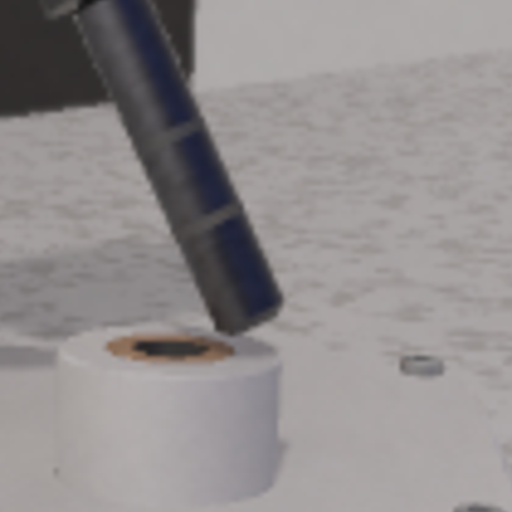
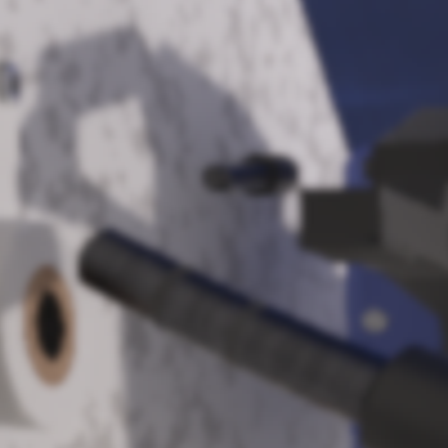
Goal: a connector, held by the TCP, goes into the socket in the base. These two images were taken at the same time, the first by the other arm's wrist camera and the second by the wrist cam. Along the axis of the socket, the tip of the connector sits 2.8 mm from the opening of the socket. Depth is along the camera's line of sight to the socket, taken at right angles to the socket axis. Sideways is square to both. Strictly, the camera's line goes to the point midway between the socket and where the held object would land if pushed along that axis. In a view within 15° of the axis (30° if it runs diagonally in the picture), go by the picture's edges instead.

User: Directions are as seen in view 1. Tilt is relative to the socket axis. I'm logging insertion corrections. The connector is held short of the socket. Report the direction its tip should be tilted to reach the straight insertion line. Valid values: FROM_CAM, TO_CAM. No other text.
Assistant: FROM_CAM
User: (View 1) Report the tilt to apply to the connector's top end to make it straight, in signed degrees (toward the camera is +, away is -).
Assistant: +9°
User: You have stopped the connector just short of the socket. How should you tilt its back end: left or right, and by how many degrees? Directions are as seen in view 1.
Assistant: Right, 27°
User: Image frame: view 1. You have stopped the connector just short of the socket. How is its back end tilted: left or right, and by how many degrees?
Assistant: Left, 27°
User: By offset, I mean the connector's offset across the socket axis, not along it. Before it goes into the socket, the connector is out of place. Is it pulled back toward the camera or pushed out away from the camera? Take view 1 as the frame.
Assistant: Pulled back
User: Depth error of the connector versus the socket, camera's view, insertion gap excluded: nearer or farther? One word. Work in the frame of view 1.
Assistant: nearer
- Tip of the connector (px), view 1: x=255, y=325
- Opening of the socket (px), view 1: x=170, y=348
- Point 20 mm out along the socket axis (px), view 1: x=179, y=110
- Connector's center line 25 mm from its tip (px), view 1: x=129, y=47
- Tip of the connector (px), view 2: x=92, y=253
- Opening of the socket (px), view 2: x=50, y=325
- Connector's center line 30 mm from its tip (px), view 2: x=393, y=399
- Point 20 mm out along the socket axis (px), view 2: x=279, y=328
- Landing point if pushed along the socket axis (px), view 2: x=62, y=252
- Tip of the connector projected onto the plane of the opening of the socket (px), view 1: x=253, y=358
